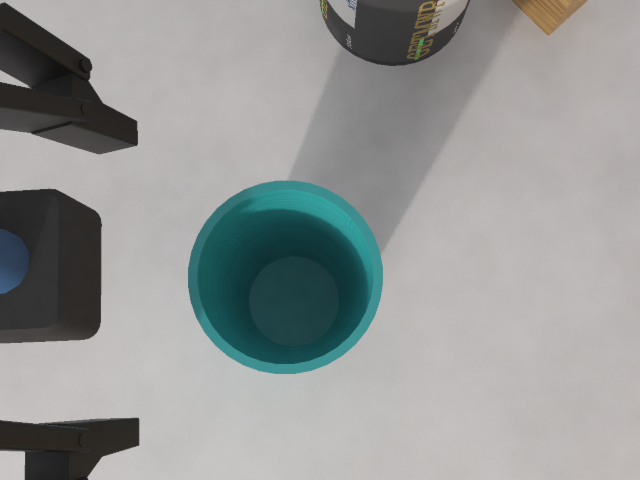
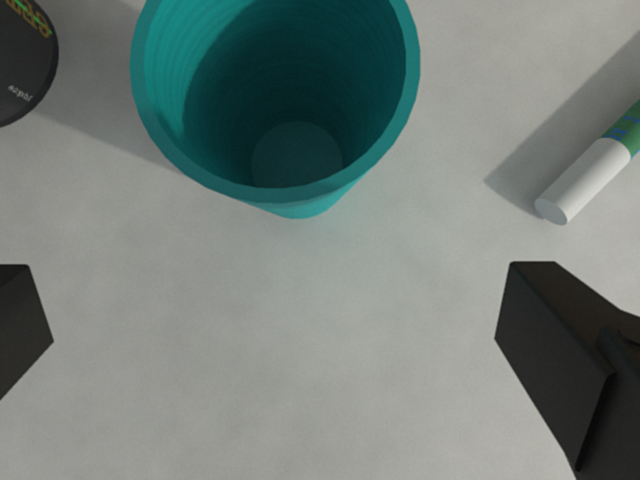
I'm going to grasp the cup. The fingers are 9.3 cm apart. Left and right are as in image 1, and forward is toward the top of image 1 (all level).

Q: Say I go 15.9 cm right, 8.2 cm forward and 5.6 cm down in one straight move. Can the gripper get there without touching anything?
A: No
